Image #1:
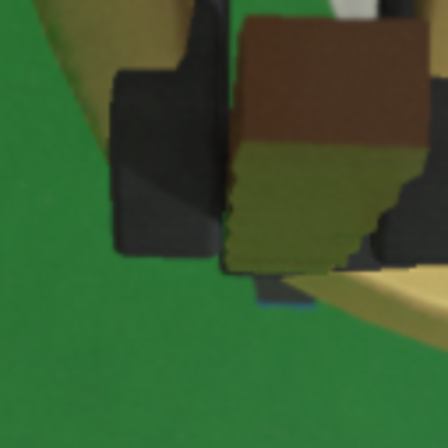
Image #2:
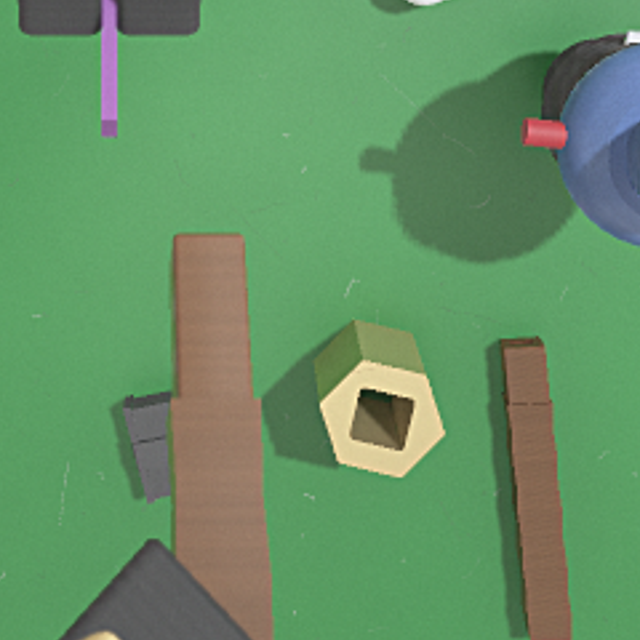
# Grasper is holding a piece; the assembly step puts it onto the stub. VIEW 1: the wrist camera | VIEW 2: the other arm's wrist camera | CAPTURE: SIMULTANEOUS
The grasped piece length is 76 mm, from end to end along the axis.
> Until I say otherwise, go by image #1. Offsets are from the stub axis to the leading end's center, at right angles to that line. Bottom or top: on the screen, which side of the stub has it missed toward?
bottom
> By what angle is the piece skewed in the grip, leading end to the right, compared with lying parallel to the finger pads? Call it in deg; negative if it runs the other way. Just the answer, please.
-3
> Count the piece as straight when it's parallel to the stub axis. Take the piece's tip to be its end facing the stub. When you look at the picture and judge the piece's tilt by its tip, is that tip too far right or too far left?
The tip is too far left.
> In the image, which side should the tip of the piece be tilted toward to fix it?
Right
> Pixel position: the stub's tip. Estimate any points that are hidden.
[283, 168]
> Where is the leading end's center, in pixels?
[279, 240]
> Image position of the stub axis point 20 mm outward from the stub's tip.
[283, 134]
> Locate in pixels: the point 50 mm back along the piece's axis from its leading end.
[309, 157]
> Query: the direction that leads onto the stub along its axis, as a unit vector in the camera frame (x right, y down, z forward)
[0.03, 0.17, 0.99]
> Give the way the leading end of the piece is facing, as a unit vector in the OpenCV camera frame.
[-0.02, 0.16, 0.99]
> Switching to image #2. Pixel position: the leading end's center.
[205, 249]
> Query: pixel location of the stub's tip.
[109, 128]
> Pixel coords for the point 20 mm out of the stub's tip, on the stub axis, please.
[109, 344]
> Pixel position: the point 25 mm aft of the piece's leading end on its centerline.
[217, 549]
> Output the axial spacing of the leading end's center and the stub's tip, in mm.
12 mm
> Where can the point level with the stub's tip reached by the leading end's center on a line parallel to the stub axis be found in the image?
[201, 129]
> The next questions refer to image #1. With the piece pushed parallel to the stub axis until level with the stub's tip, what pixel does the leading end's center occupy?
[280, 253]
